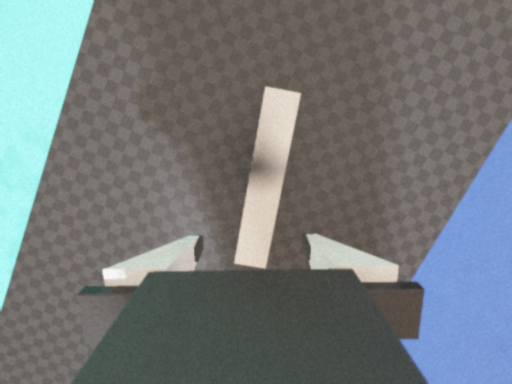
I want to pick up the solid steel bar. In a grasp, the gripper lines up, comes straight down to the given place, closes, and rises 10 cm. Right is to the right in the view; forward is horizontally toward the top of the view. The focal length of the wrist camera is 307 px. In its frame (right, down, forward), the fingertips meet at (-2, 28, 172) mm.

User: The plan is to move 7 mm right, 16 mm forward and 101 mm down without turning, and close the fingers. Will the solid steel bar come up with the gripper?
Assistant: Yes
